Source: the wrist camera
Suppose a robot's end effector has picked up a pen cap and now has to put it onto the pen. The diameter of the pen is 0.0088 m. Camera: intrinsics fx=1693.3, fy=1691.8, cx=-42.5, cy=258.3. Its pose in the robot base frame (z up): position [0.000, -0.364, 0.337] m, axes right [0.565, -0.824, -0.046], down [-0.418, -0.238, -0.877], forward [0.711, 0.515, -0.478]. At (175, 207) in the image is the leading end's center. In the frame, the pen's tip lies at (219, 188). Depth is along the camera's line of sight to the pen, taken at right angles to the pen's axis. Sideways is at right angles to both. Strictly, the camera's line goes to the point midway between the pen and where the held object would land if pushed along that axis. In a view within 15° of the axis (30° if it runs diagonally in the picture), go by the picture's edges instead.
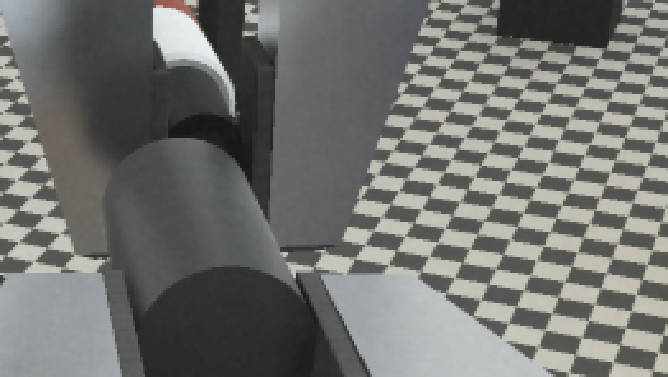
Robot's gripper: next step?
Move the pen cap 4.2 mm right and 2.1 mm to the far side. Then slide it straight on.

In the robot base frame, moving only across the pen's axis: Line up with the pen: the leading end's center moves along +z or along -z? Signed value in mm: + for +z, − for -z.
-0.4

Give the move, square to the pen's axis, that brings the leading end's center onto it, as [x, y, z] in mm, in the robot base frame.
[2.7, -3.8, -0.4]

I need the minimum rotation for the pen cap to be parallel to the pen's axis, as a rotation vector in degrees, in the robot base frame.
[0, 1, 1]
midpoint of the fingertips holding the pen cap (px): (205, 322)
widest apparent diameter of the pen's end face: 30 px
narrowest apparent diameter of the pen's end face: 27 px
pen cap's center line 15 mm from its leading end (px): (199, 276)
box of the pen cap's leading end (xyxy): [101, 136, 250, 276]
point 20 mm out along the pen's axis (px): (259, 273)
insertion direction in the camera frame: [-0.02, -0.38, 0.93]
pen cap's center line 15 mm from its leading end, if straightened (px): (201, 273)
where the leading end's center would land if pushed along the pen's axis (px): (167, 186)
